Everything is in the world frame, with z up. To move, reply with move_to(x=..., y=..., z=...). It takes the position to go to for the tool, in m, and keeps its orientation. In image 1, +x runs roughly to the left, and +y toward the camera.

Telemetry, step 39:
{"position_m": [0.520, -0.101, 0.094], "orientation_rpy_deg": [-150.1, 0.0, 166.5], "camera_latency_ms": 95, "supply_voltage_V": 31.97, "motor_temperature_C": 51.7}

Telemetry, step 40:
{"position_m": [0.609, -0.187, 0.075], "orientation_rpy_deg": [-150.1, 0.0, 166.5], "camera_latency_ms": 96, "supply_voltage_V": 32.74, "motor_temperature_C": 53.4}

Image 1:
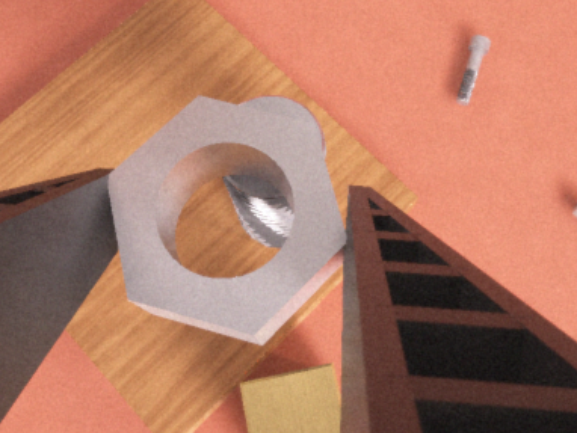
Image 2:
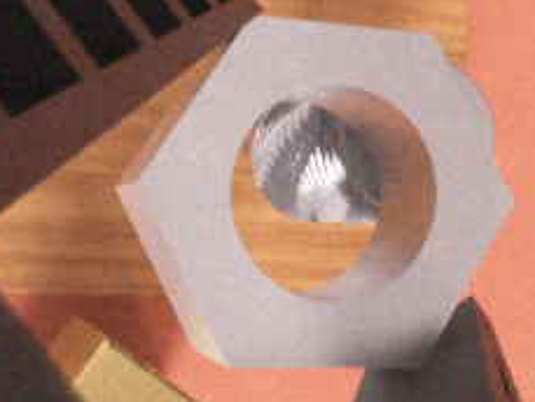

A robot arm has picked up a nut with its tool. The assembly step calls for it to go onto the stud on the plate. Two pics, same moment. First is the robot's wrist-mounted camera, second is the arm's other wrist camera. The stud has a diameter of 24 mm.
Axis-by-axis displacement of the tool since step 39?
[0.089, -0.086, -0.019]

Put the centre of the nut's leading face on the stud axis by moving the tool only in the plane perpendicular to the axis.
move_to(x=0.600, y=-0.205, z=0.075)

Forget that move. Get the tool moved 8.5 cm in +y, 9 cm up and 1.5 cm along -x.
move_to(x=0.594, y=-0.102, z=0.165)
